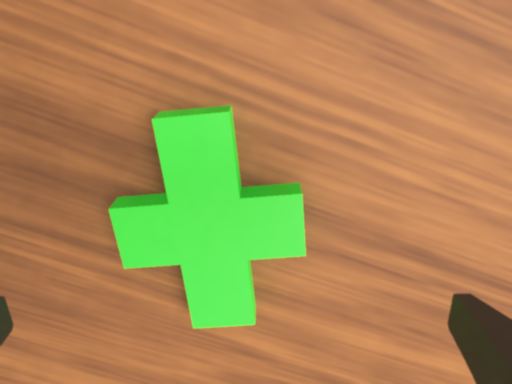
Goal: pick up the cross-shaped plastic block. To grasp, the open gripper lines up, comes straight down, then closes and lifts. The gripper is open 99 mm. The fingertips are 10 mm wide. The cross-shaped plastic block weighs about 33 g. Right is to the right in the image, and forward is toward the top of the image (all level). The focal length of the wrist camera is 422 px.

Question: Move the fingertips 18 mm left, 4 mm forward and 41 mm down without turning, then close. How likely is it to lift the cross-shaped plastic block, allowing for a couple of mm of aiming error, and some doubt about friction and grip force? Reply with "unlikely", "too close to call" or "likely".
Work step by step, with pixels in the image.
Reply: Open fingertips: [22, 212] and [340, 208]
Their height above the table: 32 mm
Way in: clear.
Between the pads: nothing. They close 21 mm short of it.
Answer: unlikely

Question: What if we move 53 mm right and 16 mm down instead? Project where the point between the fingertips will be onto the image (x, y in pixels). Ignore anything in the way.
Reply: [437, 270]

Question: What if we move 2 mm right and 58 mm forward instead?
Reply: [230, 35]

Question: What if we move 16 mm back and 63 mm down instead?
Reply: [242, 233]
